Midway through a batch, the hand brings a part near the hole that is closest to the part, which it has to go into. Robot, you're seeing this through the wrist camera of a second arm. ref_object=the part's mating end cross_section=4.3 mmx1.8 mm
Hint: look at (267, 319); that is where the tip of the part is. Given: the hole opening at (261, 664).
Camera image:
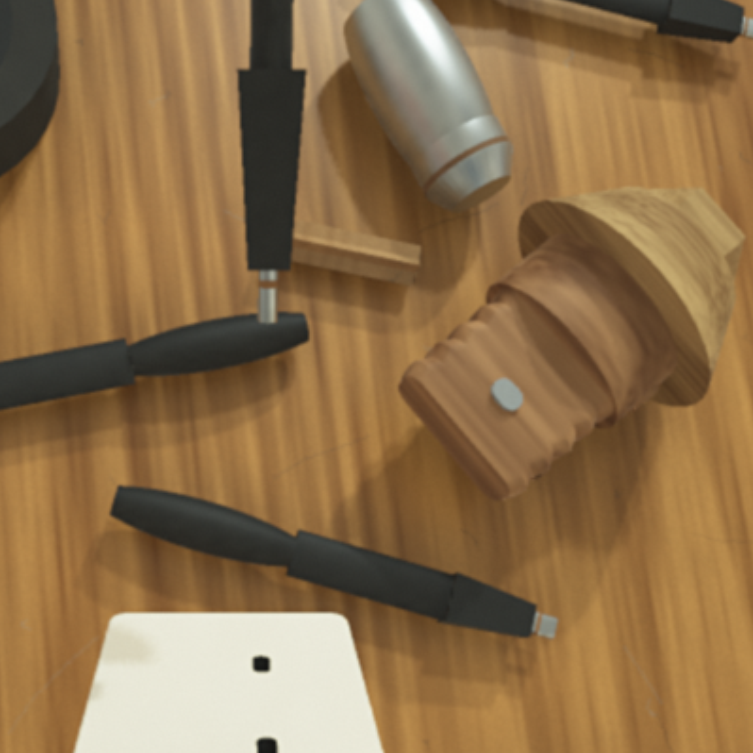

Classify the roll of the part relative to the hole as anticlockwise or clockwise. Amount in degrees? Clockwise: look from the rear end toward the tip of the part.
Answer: Clockwise, 1°
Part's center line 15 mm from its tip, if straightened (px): (269, 148)
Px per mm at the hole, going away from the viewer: 3.9
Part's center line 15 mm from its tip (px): (269, 147)
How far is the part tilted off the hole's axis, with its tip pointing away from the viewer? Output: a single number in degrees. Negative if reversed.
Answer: +2
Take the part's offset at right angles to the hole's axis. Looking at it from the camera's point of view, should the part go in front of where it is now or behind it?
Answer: behind
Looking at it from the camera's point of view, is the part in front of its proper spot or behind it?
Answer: front
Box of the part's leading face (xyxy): [257, 315, 277, 323]
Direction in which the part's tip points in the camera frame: [0.00, 0.95, 0.33]
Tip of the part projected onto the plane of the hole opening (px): (263, 689)
